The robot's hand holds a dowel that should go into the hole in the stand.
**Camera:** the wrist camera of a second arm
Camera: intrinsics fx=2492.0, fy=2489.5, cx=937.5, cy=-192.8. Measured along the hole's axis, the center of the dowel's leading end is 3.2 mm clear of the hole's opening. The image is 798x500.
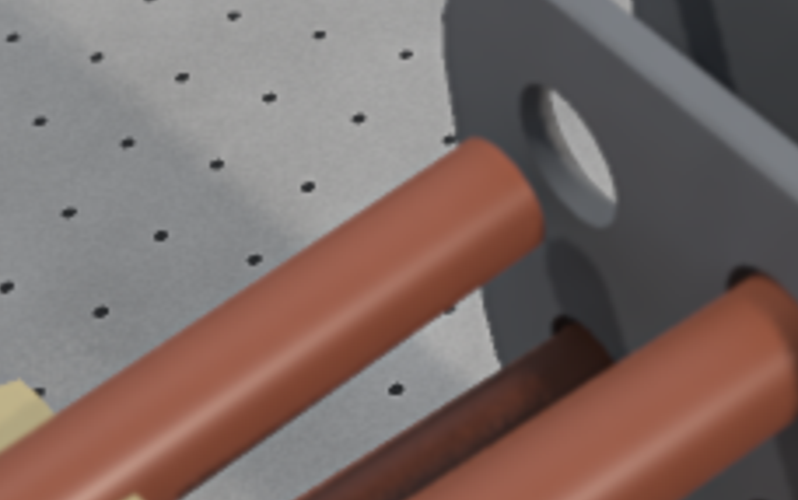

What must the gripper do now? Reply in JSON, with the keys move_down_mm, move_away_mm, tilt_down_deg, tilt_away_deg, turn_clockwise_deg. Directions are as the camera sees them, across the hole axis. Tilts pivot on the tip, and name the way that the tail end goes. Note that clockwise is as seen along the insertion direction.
{"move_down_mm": 0.0, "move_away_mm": -4.8, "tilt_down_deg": -4, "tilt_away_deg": 2, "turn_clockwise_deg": 0}
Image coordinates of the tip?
(503, 192)
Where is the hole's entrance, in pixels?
(566, 155)
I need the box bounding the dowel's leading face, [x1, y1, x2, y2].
[463, 137, 545, 246]
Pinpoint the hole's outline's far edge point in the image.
(540, 170)
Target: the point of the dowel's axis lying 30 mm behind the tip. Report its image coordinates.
(113, 460)
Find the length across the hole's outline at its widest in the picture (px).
161 px
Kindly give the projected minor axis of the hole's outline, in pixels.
61 px
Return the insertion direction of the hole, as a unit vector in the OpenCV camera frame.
[0.73, -0.40, 0.55]
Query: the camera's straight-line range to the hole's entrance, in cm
16.9 cm
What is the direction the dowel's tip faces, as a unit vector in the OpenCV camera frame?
[0.68, -0.45, 0.57]
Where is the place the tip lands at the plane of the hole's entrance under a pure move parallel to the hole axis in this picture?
(543, 169)
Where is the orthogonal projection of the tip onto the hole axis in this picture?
(526, 179)
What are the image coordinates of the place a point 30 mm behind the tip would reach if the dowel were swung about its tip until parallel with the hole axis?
(92, 433)
